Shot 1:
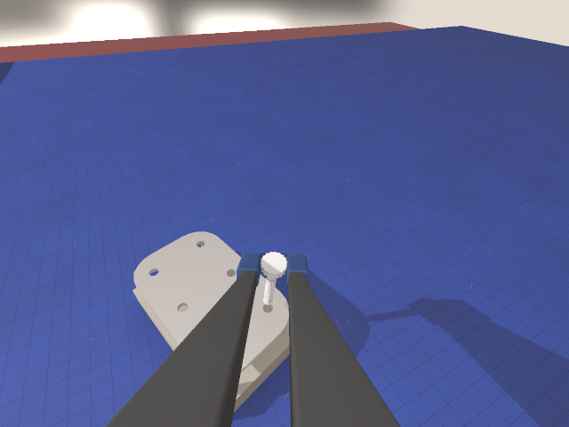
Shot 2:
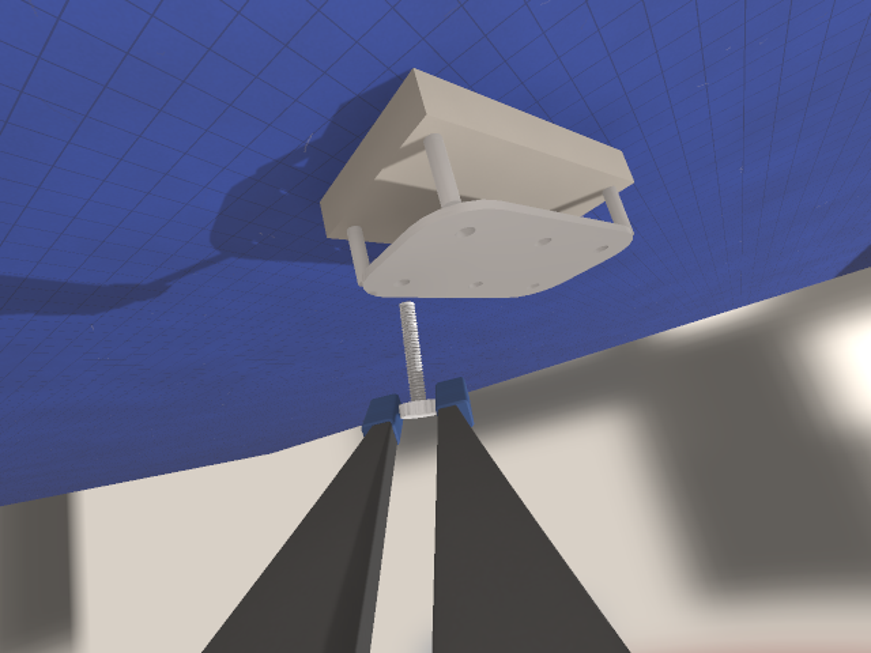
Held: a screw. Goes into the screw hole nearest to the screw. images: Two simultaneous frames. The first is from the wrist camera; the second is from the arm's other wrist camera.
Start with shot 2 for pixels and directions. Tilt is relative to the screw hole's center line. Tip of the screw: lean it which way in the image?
Left

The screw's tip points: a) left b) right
b

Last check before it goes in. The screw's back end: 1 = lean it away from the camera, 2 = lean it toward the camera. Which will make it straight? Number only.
1

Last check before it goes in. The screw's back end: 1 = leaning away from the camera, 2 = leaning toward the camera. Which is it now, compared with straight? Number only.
2

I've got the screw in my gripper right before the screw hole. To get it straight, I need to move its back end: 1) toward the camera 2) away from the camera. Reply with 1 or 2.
2
